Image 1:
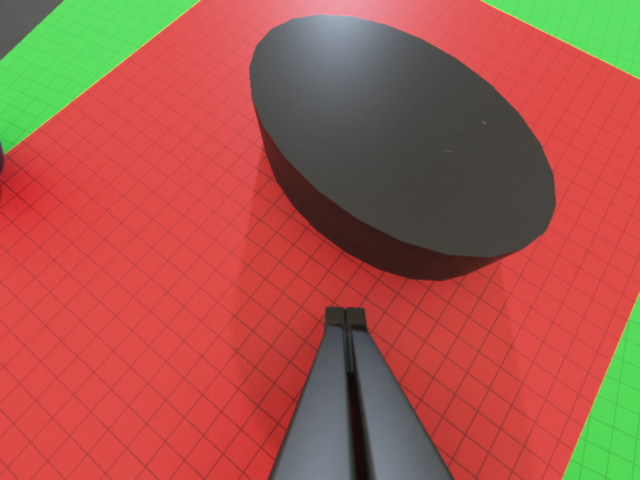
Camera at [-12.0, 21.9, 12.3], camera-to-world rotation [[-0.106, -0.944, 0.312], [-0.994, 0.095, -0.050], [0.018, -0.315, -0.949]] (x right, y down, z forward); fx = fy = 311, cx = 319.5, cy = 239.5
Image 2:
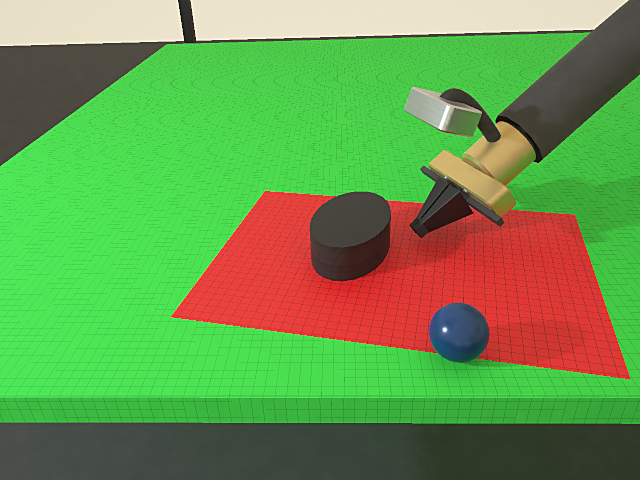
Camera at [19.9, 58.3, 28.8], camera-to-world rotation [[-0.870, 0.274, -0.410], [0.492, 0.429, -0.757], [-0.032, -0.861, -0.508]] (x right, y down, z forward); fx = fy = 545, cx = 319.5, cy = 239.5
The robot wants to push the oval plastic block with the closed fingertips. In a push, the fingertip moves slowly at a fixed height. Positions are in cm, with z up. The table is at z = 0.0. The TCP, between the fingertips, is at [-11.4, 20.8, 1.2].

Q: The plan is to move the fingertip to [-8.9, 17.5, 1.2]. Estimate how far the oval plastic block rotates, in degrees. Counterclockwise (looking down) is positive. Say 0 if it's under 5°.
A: 14

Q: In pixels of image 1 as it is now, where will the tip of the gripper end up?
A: [421, 242]

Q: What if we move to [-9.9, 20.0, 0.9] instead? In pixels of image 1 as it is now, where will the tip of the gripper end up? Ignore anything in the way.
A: [359, 276]
